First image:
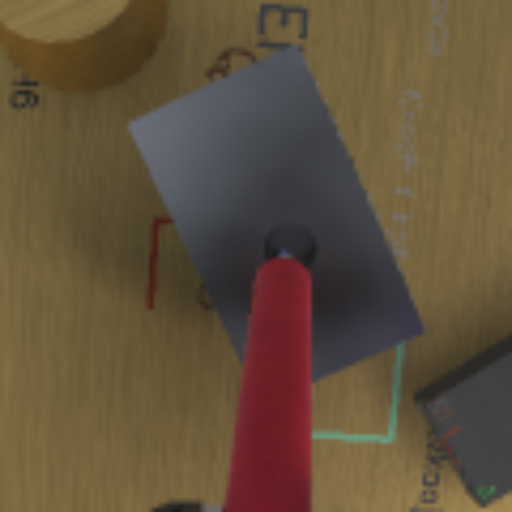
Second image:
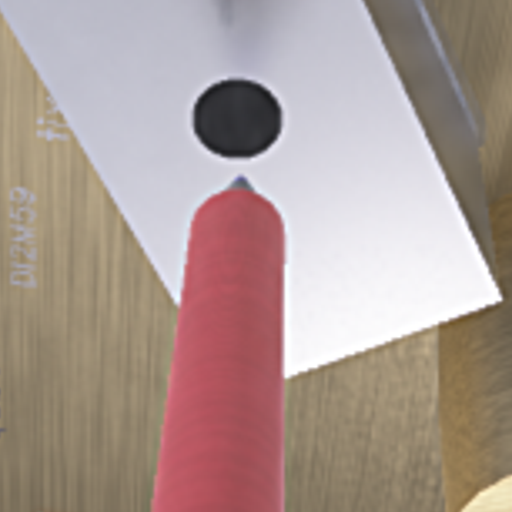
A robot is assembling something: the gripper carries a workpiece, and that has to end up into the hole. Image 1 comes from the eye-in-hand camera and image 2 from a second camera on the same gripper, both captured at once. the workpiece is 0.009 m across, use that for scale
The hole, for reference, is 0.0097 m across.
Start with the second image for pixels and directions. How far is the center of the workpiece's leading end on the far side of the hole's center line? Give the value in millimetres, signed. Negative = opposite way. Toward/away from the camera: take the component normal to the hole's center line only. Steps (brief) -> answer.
Leading end at (241, 179), hole at (237, 119)
Gap along the axis ≈ 11.2 mm
Pushed straight in, it lands at (243, 124)
Its miss has a component of 4.0 px further from the camera
Scale that way ≈ 8.33 px/mm
Offset = 4.0 / 8.33 = 0.5 mm
So: +0.5
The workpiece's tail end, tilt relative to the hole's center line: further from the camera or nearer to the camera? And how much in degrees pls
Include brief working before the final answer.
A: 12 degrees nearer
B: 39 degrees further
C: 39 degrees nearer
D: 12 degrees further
If it were straight, the workpiece would be seen about 31° from end-on
It's seen about 19° from end-on
Its tail end leans 31 - 19 = 12° nearer to the camera, so its leading end points further from the camera
So: A
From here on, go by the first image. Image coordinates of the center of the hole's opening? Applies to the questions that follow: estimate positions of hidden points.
(290, 248)
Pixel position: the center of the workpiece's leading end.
(285, 252)
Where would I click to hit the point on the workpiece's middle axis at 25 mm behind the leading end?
(281, 306)
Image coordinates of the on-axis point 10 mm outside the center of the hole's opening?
(289, 255)
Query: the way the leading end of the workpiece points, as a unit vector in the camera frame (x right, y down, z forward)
[0.03, -0.46, 0.89]
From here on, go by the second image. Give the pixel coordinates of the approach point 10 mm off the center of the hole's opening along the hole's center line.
(234, 168)
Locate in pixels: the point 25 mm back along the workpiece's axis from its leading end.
(234, 273)
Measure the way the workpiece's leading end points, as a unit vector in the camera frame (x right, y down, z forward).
[0.03, -0.46, 0.89]
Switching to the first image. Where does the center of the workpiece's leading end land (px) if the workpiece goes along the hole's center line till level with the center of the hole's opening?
(286, 245)
